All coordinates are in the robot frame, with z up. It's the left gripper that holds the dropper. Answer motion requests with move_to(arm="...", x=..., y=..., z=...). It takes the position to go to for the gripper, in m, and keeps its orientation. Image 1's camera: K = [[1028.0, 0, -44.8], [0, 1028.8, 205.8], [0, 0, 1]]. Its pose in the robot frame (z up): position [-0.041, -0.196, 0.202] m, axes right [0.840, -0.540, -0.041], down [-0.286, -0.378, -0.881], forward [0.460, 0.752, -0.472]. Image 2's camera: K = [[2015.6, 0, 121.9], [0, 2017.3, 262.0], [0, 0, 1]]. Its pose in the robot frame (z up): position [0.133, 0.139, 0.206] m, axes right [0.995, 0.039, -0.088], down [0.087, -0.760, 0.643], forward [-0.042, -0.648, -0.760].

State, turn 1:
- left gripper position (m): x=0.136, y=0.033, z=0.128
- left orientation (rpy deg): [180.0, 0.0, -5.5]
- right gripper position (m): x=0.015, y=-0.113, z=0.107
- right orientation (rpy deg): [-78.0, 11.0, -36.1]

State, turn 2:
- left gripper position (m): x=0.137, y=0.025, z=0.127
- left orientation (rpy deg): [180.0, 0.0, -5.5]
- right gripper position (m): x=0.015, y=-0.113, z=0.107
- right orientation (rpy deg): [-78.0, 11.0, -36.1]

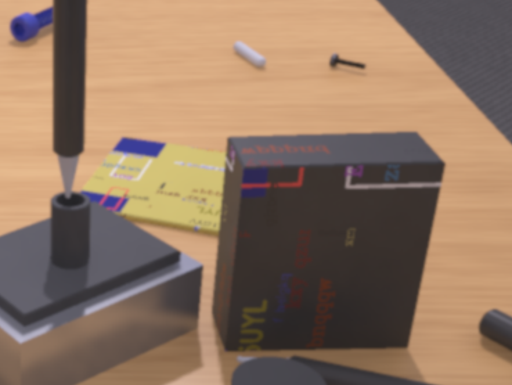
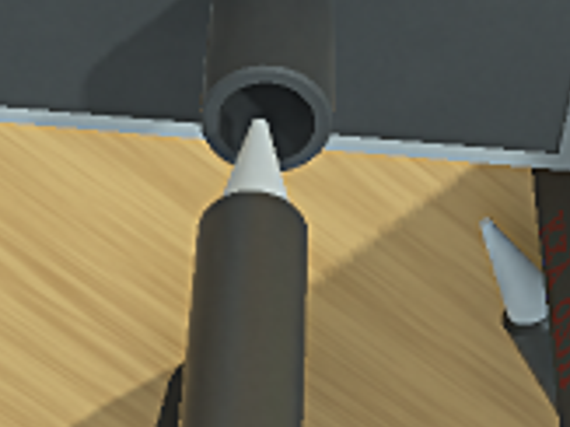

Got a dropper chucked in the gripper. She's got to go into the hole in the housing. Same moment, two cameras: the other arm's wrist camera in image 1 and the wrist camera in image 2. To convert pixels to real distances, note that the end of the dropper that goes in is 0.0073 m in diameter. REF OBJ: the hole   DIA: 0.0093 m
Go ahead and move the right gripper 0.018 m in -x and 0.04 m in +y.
move_to(arm="right", x=-0.003, y=-0.073, z=0.107)
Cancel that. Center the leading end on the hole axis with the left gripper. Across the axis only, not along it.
move_to(arm="left", x=0.138, y=0.024, z=0.127)
